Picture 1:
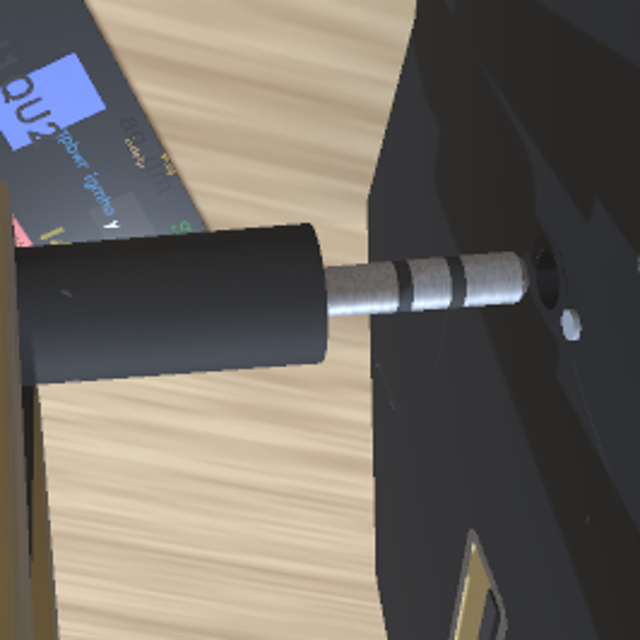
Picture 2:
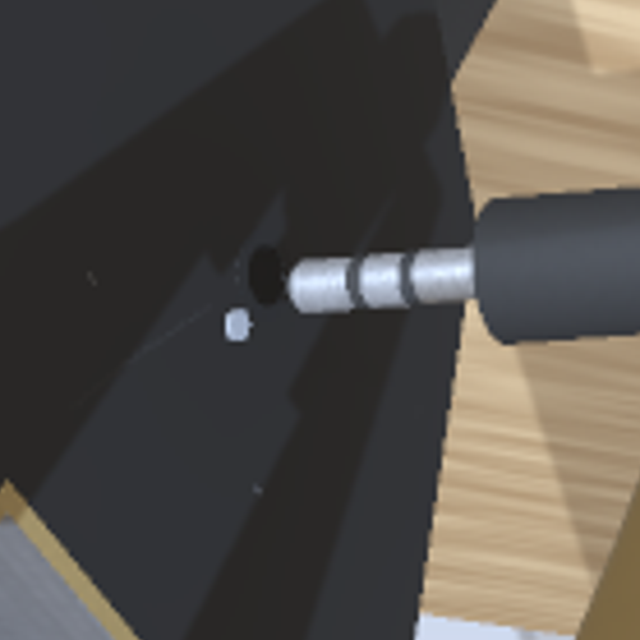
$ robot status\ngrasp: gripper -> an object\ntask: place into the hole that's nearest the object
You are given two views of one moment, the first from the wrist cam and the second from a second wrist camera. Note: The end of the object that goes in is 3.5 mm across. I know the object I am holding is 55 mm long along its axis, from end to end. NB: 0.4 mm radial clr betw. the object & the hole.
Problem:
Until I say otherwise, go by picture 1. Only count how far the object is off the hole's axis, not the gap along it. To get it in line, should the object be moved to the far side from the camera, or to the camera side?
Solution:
To the far side from the camera, 0.9 mm.
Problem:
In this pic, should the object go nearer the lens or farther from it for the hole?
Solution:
Farther
